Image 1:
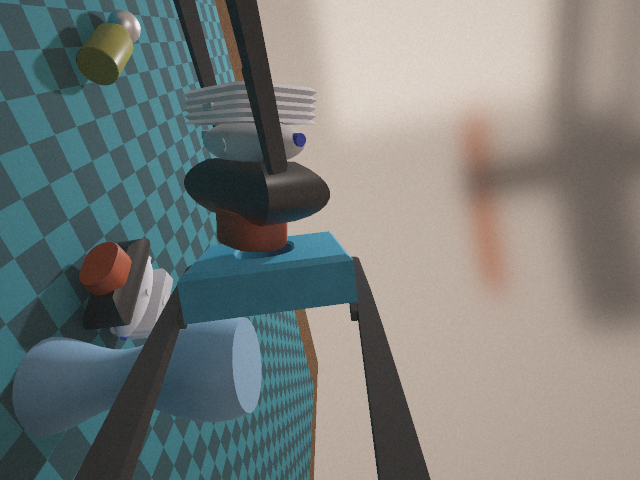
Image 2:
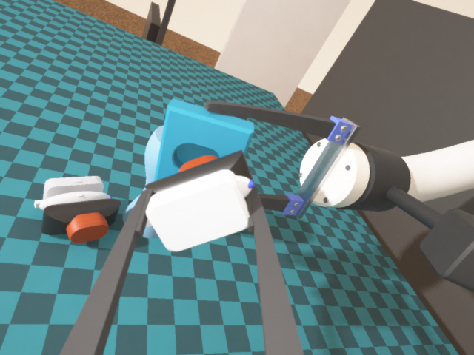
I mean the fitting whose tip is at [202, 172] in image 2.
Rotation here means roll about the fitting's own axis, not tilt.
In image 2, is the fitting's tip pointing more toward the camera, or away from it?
Away
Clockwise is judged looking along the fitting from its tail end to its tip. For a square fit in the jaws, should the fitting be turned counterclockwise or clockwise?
Clockwise
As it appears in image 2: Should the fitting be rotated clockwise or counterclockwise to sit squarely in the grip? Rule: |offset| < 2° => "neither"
Clockwise
